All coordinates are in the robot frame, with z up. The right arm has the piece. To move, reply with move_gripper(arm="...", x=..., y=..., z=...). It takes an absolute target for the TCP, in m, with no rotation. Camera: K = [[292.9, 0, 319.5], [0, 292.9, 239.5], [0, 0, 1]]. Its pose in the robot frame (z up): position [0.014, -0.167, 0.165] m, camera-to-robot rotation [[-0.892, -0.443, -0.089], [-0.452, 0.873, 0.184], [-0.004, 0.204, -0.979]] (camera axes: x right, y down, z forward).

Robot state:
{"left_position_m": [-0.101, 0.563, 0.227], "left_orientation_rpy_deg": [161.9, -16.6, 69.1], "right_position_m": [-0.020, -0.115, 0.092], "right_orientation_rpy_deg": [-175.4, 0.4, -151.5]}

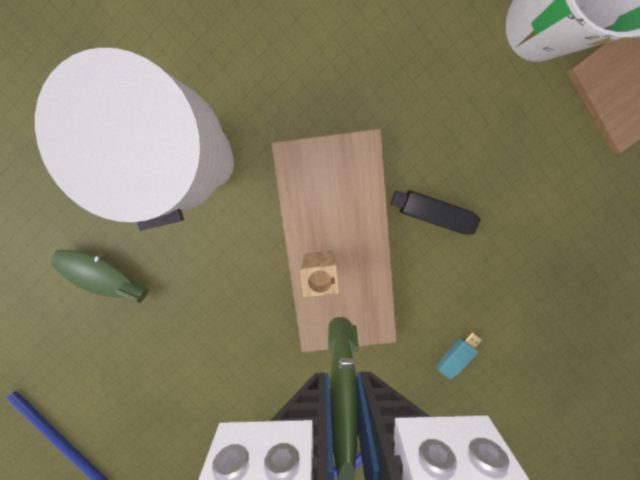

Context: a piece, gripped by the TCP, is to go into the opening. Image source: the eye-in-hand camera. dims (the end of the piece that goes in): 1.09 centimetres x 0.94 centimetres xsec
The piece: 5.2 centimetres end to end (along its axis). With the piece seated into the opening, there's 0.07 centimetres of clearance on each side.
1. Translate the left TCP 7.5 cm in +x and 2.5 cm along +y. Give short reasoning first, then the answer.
Now at [-0.101, 0.563, 0.227]
Move by [0.075, 0.025, 0.000]
x: -0.101 + 0.075 = -0.026
y: 0.563 + 0.025 = 0.588
z: 0.227 + 0.000 = 0.227
Final answer: move_gripper(arm="left", x=-0.026, y=0.588, z=0.227)
